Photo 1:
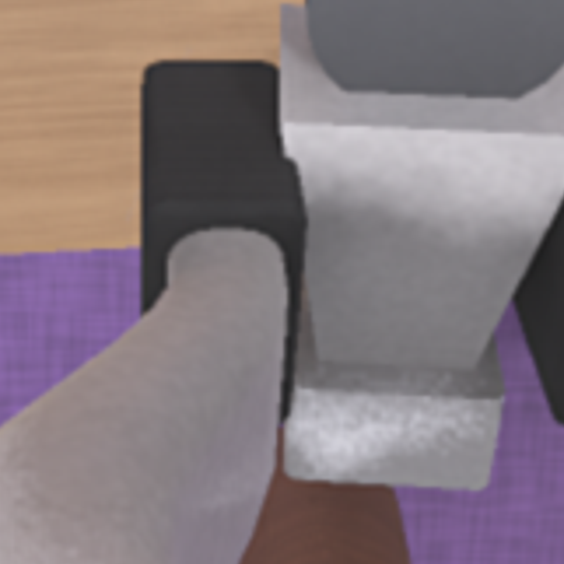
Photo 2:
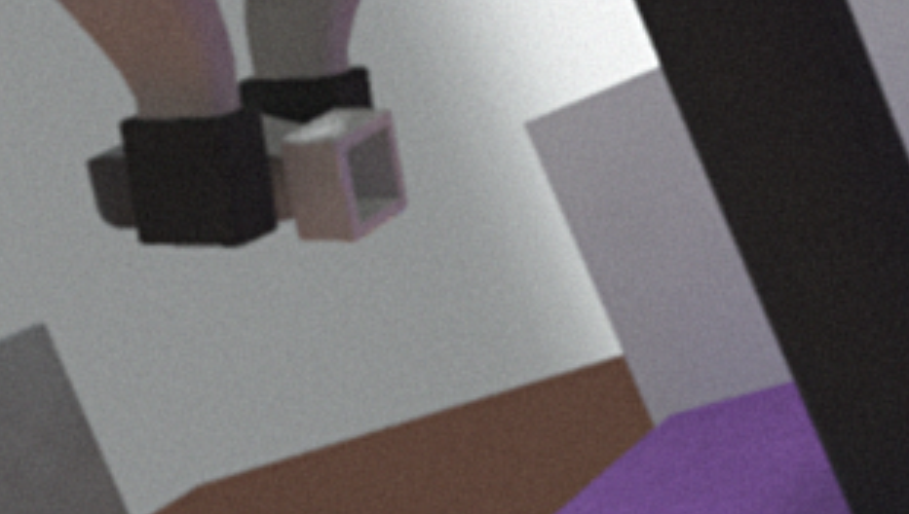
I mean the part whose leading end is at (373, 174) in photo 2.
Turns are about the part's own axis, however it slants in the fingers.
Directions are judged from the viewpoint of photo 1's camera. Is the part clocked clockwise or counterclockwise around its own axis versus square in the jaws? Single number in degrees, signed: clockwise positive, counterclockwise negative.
5
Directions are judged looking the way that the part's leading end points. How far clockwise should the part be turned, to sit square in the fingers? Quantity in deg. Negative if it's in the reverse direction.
-5
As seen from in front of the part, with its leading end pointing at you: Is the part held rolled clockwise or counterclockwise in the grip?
counterclockwise
